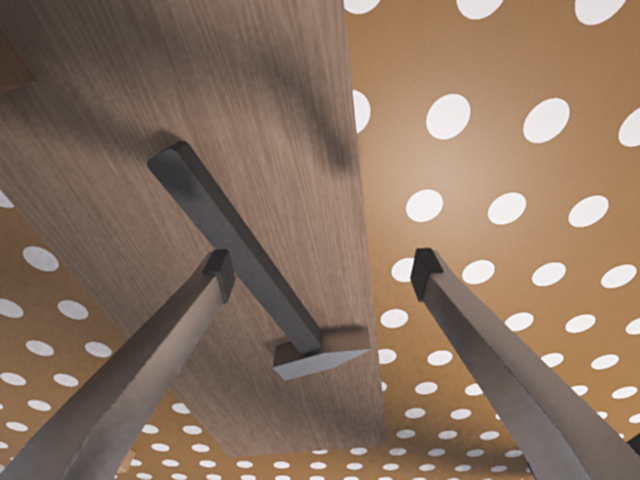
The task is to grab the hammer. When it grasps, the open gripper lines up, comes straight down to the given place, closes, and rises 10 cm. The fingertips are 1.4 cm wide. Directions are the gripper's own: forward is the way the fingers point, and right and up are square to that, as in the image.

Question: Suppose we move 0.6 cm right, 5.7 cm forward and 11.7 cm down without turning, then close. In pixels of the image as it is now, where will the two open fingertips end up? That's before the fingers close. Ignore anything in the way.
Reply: (284, 332) and (377, 332)

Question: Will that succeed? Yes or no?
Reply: Yes
